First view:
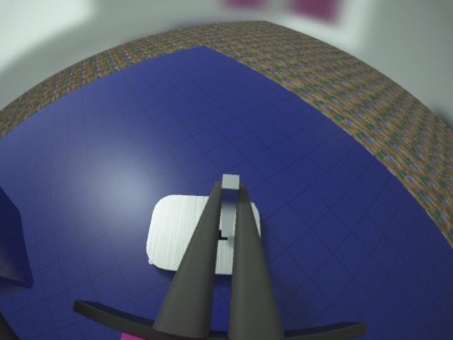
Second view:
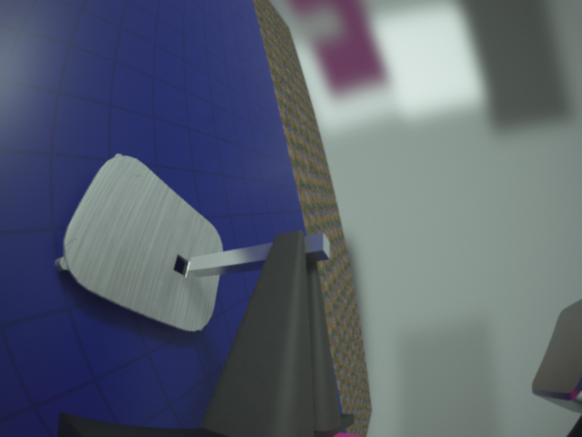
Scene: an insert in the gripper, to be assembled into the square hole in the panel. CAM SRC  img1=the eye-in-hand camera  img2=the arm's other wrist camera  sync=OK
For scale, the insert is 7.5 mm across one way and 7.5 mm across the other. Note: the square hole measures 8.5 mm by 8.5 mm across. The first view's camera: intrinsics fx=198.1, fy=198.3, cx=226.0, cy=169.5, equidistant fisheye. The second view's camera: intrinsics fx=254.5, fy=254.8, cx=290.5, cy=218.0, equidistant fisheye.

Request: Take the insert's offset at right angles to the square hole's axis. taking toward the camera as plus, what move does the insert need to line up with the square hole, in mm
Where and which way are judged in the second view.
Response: +2.6 mm
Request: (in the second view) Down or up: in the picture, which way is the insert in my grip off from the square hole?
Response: down
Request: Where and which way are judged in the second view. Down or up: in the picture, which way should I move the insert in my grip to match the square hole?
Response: up
